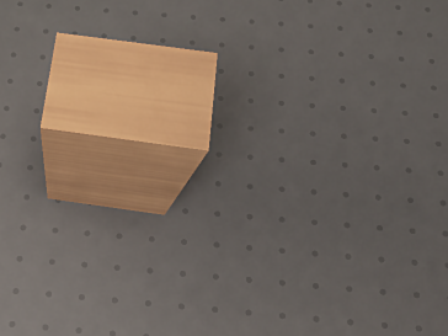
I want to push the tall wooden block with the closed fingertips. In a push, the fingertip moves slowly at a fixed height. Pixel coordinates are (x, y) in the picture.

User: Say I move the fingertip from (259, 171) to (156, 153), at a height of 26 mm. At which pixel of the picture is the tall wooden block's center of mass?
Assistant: (118, 137)

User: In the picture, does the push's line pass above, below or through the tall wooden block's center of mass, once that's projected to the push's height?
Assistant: Through it

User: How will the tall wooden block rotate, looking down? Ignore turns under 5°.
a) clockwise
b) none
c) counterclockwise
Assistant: b
